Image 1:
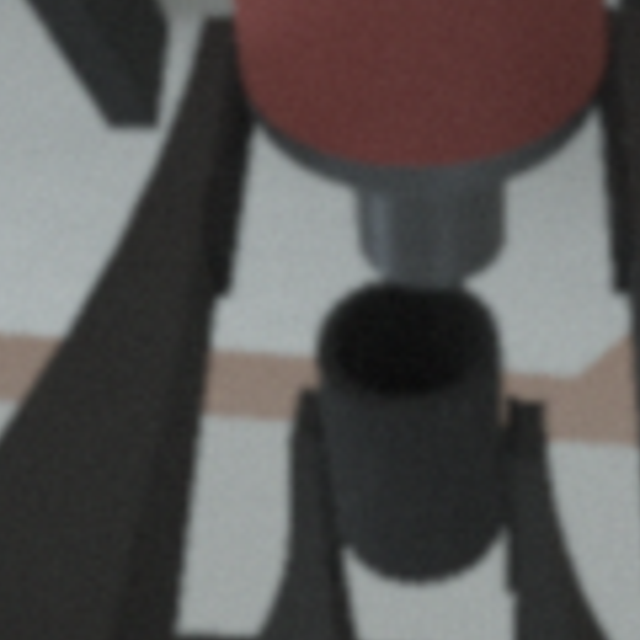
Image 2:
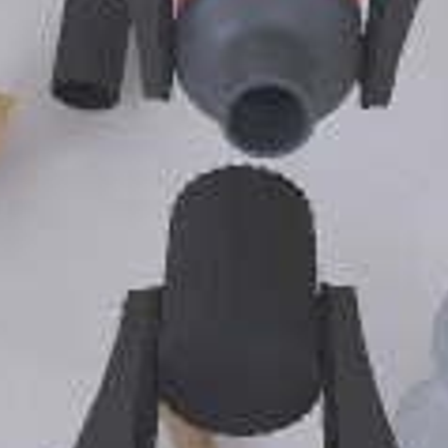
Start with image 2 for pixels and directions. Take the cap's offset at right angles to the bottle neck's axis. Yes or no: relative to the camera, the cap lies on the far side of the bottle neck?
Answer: Yes

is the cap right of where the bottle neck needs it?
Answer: no

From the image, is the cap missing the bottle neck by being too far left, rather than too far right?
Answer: Yes
